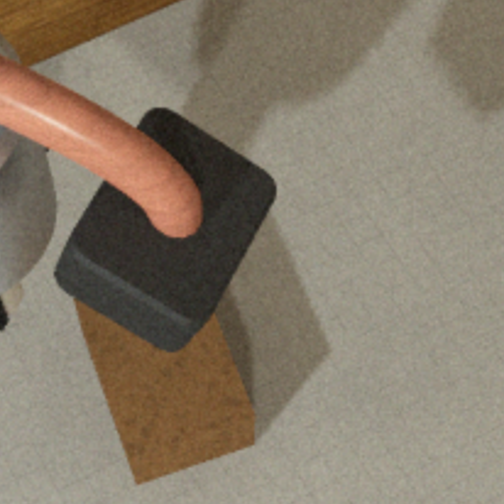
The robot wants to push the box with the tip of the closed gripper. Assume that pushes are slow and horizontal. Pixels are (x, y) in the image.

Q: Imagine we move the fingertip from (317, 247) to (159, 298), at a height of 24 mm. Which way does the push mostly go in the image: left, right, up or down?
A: left

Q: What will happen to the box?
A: It slides, and turns counterclockwise by about 35° (seen from above).
